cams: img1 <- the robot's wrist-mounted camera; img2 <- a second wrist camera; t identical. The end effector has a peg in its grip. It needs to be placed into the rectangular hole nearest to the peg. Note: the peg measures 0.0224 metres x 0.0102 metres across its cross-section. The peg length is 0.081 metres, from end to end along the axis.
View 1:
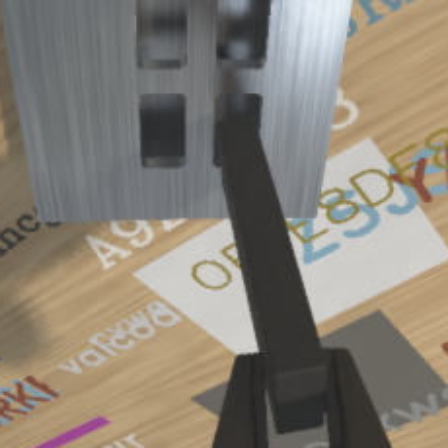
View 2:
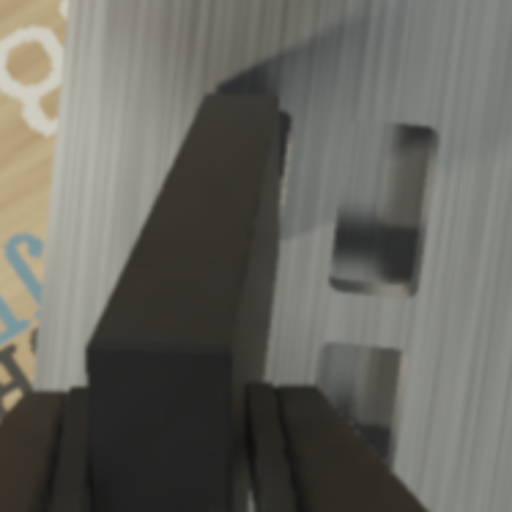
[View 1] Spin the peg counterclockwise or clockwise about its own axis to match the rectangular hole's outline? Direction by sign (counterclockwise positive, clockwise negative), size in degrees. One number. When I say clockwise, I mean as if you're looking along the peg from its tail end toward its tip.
-7
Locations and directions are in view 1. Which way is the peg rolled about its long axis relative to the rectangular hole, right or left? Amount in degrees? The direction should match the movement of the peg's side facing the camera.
7° left
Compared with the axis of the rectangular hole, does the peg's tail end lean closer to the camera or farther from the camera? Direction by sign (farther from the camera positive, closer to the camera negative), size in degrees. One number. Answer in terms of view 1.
0
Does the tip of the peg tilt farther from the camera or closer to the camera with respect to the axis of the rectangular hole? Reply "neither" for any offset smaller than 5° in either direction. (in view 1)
neither
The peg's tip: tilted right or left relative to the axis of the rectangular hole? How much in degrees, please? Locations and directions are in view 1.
5° left
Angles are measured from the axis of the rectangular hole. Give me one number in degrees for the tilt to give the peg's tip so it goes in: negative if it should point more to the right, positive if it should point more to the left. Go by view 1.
-5°
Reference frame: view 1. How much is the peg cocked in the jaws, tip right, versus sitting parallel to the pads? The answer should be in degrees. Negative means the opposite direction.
-8
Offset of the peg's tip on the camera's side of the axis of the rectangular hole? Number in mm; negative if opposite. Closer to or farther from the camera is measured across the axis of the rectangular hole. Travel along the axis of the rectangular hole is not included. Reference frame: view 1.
-3.8
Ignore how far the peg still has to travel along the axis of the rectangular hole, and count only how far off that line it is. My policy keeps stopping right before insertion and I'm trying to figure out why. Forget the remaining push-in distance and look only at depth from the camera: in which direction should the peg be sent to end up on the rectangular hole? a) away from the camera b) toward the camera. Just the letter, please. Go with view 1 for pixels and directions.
b
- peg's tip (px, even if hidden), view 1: (237, 151)
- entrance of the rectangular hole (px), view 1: (236, 131)
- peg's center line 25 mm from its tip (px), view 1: (252, 211)
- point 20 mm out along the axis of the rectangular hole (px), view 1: (241, 178)
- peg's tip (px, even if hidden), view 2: (241, 174)
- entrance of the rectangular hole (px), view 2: (239, 194)
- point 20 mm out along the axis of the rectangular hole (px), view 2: (242, 243)
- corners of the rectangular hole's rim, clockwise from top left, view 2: (202, 101), (295, 111), (274, 285), (183, 275)
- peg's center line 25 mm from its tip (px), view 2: (226, 235)
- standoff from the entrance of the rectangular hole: 3.6 mm
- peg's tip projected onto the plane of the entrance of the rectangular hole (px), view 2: (241, 167)
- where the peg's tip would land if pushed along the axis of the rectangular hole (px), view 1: (236, 143)
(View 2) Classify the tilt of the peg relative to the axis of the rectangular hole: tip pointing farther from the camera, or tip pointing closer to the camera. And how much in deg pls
1° farther
